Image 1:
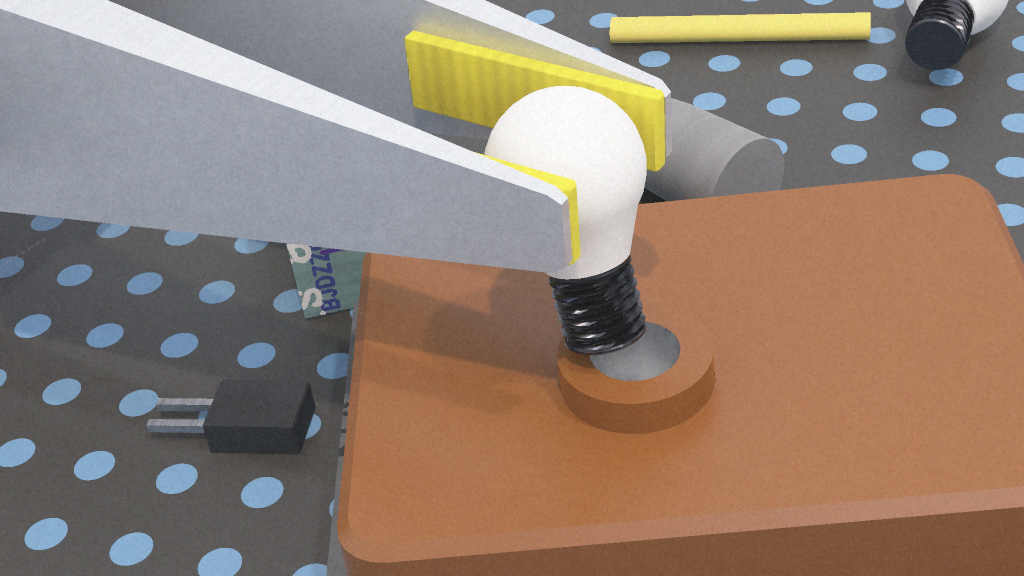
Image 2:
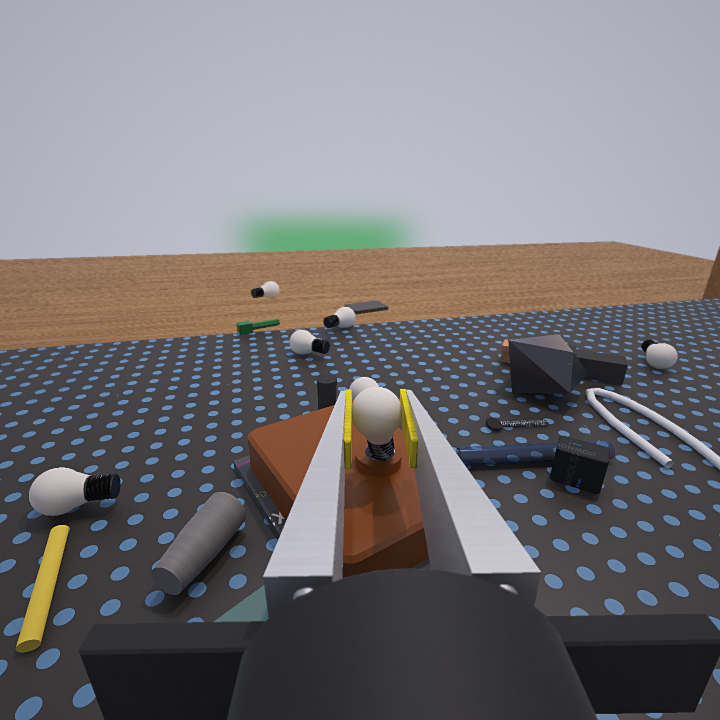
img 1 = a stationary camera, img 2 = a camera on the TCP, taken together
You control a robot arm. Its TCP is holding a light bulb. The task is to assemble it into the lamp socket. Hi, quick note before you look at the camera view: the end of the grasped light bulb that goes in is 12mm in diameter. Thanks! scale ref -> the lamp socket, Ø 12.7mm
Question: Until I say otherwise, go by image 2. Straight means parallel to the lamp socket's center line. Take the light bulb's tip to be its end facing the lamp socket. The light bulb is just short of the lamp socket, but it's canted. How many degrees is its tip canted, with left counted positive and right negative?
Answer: -7°
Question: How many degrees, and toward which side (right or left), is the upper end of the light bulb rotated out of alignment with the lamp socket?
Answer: 7° to the left
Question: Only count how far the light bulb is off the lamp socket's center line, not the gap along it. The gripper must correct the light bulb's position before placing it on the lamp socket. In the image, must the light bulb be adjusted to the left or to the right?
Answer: To the left
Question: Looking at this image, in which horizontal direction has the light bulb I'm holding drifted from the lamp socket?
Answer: To the right.
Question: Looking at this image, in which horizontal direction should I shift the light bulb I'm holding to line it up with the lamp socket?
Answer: To the left.
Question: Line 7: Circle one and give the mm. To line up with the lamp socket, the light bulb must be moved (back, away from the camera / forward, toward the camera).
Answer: Back, away from the camera, 3.4 mm
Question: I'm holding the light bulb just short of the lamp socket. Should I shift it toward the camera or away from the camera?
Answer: I should shift it away from the camera.
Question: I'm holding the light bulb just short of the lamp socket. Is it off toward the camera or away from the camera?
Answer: It's off toward the camera.
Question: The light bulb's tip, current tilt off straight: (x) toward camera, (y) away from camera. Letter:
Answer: y
